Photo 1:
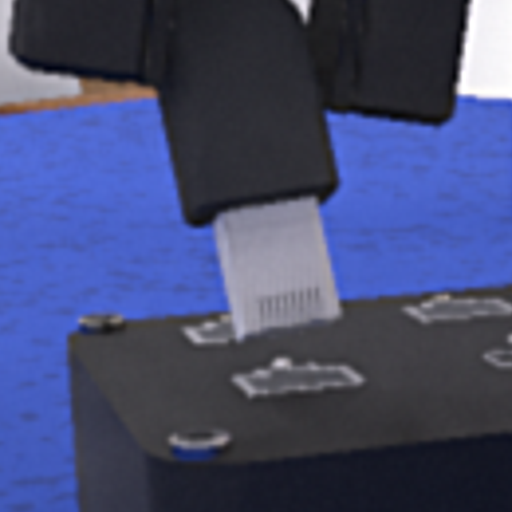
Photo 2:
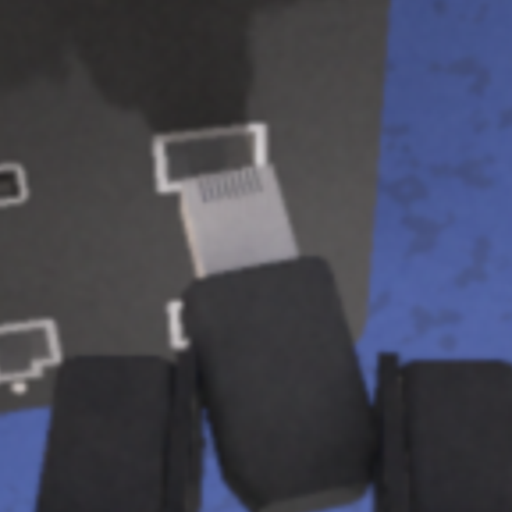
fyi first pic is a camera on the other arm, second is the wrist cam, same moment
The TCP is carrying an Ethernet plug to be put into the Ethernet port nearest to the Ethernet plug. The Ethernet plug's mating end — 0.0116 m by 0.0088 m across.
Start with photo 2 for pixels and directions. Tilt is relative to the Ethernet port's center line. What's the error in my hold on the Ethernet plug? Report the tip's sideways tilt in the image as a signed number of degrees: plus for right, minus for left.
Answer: -2°
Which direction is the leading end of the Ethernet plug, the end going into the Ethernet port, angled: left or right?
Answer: left
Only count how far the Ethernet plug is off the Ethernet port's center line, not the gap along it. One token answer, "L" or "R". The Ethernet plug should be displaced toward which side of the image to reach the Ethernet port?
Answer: L
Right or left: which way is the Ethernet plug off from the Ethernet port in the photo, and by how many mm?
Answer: Right, 1.0 mm
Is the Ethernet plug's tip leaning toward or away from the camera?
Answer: It's leaning toward the camera.
